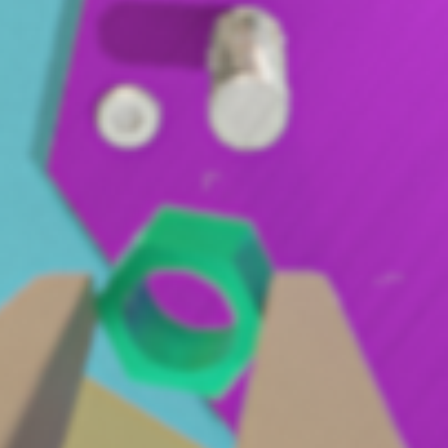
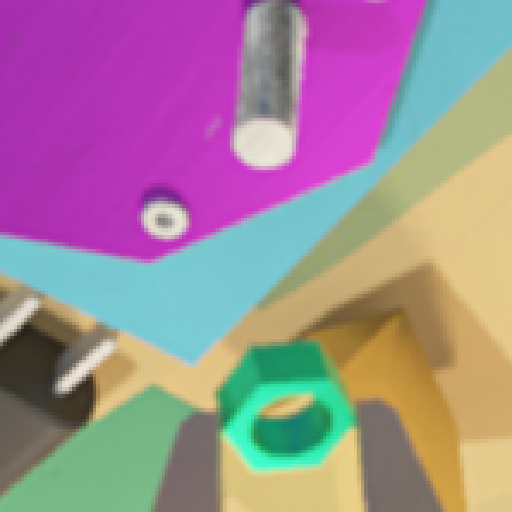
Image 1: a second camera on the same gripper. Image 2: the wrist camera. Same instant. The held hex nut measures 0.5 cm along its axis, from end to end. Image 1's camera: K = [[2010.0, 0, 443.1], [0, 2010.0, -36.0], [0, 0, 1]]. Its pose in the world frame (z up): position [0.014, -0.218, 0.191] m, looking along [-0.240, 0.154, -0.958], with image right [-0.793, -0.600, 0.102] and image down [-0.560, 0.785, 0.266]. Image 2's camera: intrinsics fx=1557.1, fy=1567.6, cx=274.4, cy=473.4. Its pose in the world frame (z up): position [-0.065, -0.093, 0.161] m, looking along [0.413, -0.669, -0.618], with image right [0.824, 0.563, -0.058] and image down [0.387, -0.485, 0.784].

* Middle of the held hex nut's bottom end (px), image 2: (279, 384)
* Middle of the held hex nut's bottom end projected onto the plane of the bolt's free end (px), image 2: (297, 143)
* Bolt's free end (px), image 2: (263, 144)
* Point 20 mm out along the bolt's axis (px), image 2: (249, 296)
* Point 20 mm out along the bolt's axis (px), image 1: (251, 214)
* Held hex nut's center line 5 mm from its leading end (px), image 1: (179, 320)
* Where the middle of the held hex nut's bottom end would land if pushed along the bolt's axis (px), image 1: (207, 115)
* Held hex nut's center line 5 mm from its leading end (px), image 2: (291, 426)
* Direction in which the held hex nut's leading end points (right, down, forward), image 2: [-0.19, -0.71, 0.68]
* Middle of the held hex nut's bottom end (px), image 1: (201, 279)
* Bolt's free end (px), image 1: (248, 114)

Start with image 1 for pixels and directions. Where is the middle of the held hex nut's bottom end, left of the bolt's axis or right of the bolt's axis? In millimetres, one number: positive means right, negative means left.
-3

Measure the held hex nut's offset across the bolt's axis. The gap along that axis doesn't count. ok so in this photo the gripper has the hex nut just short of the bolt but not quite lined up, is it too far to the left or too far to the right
too far to the left

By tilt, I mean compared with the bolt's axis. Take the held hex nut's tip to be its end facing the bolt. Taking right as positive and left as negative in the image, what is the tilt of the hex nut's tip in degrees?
14°

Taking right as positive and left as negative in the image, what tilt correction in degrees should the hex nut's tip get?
-14°

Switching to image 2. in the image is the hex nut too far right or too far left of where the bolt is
too far right

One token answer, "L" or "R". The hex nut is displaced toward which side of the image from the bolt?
R
